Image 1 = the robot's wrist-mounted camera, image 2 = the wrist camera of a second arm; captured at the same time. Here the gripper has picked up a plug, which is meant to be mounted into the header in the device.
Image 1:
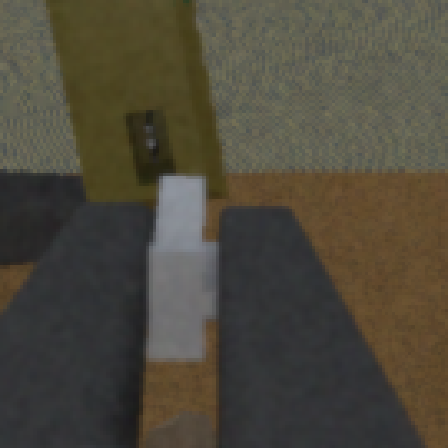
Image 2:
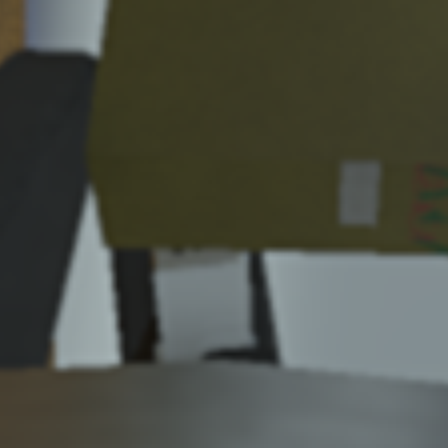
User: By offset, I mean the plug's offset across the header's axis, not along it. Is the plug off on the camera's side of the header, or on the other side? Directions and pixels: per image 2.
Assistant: the other side
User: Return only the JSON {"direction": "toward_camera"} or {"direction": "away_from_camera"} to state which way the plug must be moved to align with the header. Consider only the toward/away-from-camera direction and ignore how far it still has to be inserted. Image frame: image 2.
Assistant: {"direction": "toward_camera"}
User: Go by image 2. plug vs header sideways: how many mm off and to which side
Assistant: 2 mm, left
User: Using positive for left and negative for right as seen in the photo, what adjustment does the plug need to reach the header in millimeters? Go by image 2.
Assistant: -2 mm
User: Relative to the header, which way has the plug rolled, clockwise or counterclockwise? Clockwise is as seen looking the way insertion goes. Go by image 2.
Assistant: Clockwise
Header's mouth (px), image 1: (150, 147)
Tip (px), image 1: (182, 215)
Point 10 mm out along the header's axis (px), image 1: (148, 169)
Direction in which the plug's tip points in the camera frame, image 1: [0.01, -0.29, 0.96]
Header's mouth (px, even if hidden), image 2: (219, 167)
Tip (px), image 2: (198, 246)
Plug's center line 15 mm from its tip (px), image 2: (204, 321)
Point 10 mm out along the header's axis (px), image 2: (223, 227)
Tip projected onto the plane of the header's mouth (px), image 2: (187, 132)
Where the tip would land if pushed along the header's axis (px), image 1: (183, 165)
